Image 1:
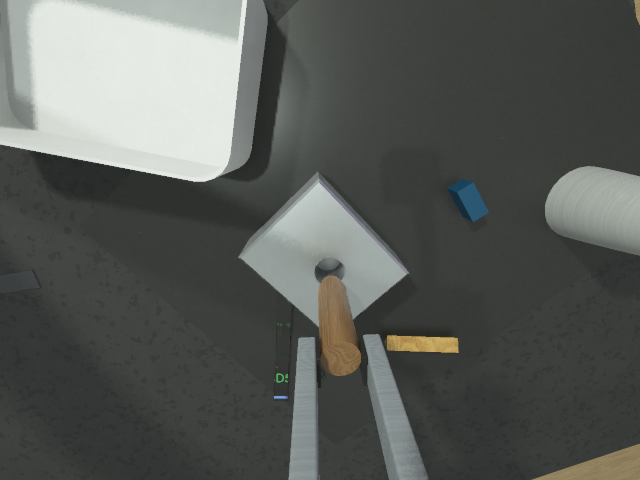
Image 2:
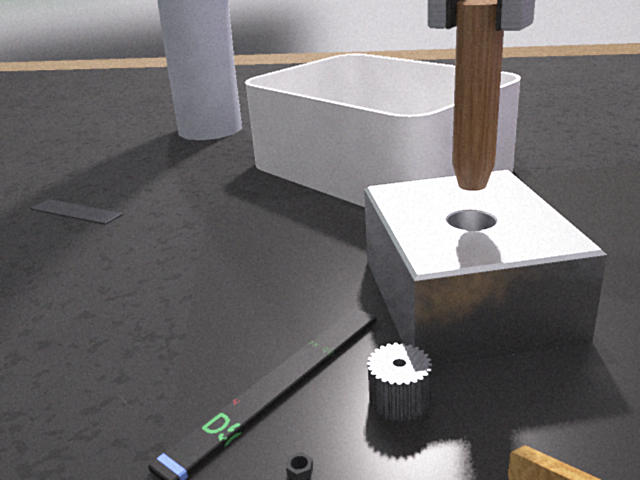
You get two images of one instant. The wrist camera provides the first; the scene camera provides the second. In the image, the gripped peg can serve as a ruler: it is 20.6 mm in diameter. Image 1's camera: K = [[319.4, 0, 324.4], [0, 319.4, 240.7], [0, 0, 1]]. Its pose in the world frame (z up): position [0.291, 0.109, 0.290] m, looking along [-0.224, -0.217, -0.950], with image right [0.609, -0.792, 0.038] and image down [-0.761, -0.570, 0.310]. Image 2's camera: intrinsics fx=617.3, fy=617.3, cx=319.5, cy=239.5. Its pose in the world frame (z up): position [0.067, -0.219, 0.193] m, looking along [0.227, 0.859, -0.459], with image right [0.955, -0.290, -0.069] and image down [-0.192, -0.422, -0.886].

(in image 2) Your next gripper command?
It's lined up and straight, so push it straight in.
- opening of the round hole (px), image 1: [329, 272]
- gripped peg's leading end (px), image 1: [330, 283]
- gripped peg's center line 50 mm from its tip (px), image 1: [335, 319]
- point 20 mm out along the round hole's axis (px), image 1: [331, 283]
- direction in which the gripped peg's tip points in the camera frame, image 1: [-0.04, -0.31, 0.95]
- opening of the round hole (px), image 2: [471, 219]
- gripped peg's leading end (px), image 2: [472, 185]
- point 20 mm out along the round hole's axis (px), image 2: [473, 183]
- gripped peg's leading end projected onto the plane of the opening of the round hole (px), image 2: [470, 220]
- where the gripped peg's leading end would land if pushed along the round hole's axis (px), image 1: [329, 273]

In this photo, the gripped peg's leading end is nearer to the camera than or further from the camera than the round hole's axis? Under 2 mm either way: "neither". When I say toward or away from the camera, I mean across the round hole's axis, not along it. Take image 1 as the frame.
neither

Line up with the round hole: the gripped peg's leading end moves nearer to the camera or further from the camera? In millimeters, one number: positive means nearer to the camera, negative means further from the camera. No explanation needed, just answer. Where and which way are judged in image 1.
0.9
